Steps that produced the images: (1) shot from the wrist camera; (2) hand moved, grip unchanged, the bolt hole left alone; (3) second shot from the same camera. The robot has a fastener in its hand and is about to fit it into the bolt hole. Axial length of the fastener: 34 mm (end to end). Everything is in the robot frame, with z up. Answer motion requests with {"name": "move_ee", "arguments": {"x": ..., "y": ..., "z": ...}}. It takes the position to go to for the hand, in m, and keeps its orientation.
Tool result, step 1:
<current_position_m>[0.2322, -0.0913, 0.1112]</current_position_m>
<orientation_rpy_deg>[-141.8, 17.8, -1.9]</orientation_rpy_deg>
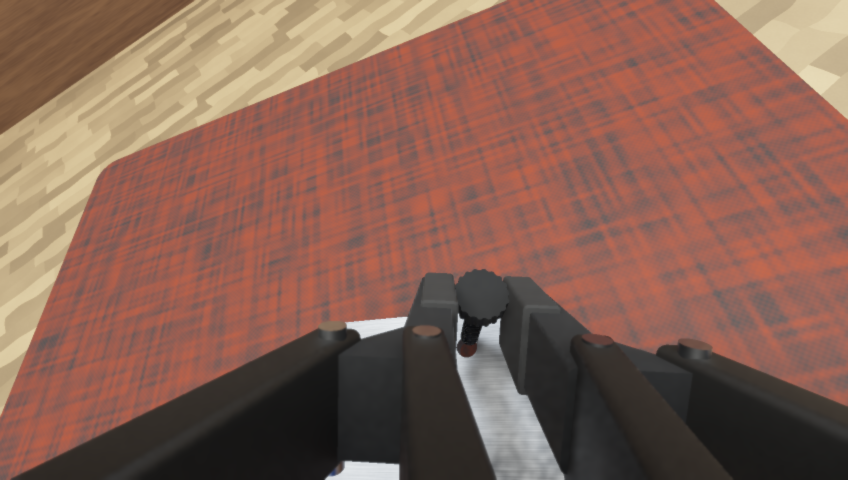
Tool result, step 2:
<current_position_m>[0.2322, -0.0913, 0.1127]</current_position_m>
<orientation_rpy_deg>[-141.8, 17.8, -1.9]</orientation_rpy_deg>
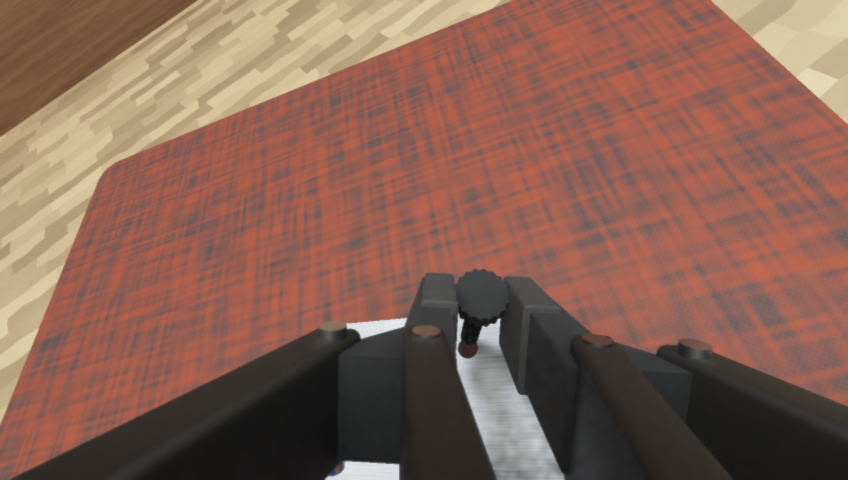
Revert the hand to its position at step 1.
{"name": "move_ee", "arguments": {"x": 0.2322, "y": -0.0913, "z": 0.1112}}
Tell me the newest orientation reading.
[-141.8, 17.8, -1.9]
